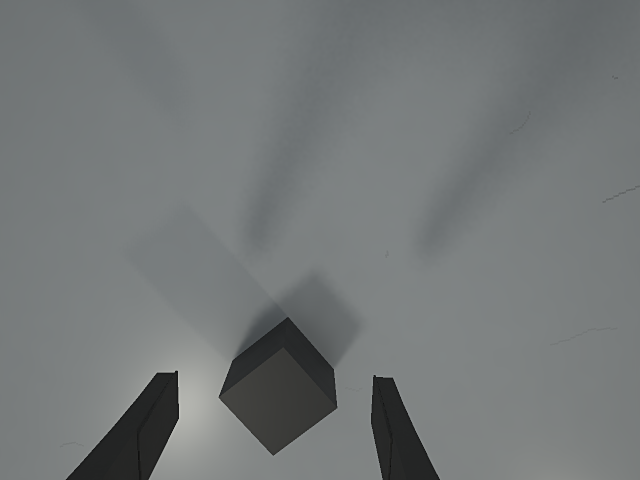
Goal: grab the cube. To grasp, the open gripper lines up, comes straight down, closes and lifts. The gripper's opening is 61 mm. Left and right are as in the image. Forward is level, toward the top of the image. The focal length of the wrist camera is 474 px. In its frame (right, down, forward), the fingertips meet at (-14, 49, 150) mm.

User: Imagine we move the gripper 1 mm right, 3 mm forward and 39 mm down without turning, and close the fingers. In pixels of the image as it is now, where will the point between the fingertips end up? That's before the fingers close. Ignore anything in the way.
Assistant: (285, 338)

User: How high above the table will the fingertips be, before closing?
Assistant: 18 mm

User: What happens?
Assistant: It slips out as the fingers close.
